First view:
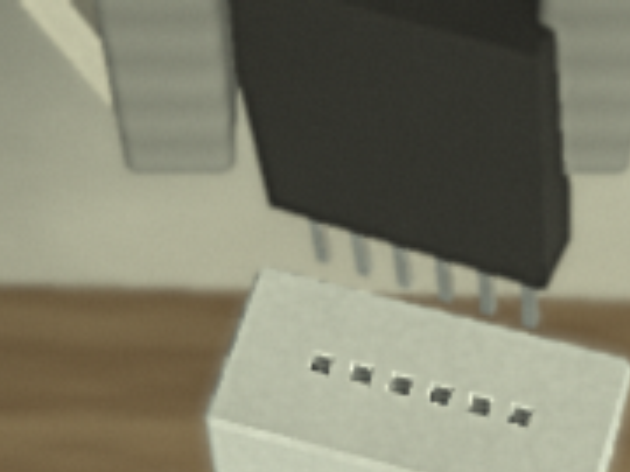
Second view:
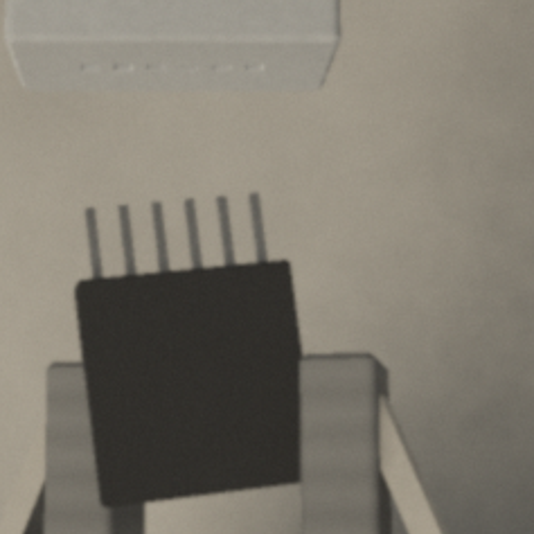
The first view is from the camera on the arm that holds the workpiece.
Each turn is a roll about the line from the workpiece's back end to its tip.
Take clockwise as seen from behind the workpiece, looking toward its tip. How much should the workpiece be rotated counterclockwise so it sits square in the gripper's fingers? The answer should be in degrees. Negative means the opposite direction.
24

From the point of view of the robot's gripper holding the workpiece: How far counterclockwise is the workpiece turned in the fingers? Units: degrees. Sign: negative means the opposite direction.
-24

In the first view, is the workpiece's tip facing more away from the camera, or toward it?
Away

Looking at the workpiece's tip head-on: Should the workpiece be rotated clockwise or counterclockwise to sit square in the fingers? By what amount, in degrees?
Clockwise, 24 deg
